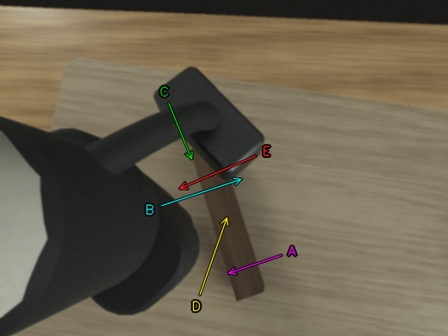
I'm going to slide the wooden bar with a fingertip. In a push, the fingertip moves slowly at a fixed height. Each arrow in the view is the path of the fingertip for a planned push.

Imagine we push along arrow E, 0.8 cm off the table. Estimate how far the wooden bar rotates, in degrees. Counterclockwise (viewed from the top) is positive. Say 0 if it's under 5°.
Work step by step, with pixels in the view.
The push goes from [255, 156] to [180, 188].
In the view, it goes mostly left.
The center of mass is at [227, 218].
The push's line passes above the center of mass.
Pushing left, above the center of mass, turns it counterclockwise.
Answer: 42
